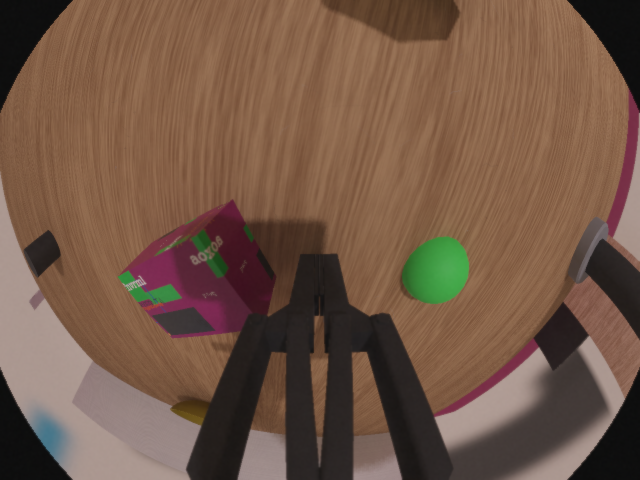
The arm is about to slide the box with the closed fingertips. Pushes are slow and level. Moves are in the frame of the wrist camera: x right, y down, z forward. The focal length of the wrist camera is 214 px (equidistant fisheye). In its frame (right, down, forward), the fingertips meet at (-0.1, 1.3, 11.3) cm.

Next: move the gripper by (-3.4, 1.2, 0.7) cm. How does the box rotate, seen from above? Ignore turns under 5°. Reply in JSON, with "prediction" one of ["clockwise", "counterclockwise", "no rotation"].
{"prediction": "clockwise"}

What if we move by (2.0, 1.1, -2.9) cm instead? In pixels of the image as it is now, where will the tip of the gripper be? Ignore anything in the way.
(366, 299)

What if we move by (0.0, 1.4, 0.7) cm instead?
(319, 288)

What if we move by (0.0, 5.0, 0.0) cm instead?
(319, 348)
